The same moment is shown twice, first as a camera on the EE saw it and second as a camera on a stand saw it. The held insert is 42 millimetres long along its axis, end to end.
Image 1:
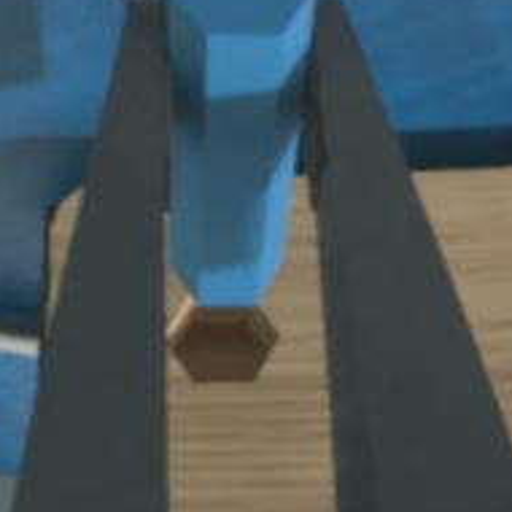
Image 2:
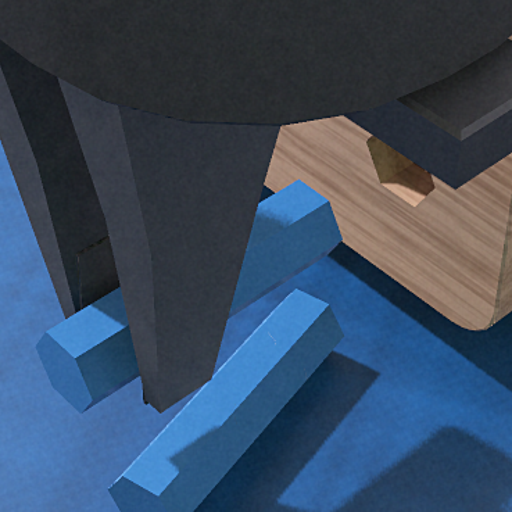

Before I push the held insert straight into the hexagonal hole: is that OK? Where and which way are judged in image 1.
Yes. It's lined up and straight, so push it straight in.
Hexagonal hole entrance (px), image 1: [221, 337]
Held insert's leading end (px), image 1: [225, 263]
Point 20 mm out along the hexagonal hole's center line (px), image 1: [227, 246]
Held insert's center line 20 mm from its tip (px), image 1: [232, 151]
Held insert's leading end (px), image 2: [312, 217]
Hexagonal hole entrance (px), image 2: [400, 164]
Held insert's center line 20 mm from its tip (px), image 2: [201, 287]
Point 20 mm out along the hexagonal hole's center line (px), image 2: [298, 228]
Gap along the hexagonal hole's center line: 17.4 mm
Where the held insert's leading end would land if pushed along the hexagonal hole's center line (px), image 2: [401, 162]
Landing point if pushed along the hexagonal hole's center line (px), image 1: [220, 341]
